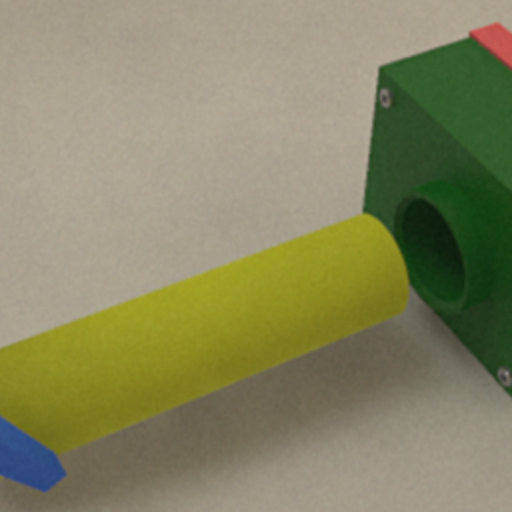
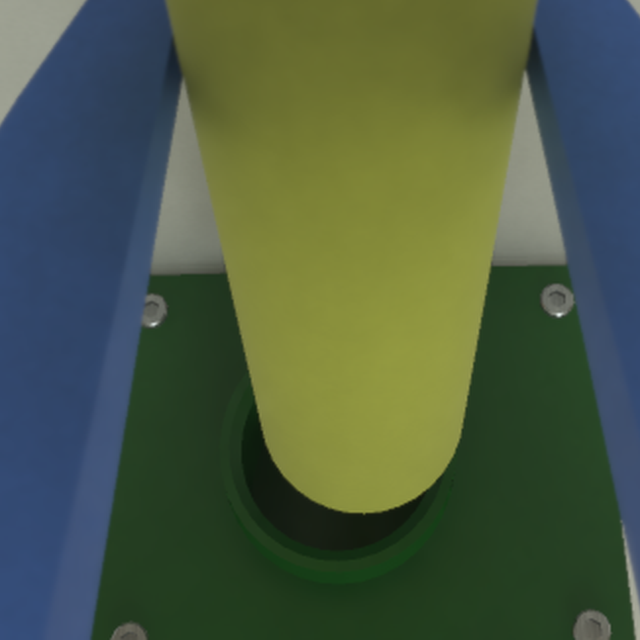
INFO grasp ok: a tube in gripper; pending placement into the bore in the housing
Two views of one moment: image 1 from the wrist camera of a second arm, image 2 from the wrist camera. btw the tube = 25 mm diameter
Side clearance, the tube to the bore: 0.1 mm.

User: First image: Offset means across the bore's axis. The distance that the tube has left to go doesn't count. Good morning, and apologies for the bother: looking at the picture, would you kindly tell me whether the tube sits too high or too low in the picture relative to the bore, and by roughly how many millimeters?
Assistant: Too high, by 1.6 mm
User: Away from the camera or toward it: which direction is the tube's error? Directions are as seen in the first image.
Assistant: Away from the camera.
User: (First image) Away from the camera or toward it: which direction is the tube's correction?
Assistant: Toward the camera.
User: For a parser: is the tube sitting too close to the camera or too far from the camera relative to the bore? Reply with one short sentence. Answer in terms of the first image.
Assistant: It is too far from the camera.
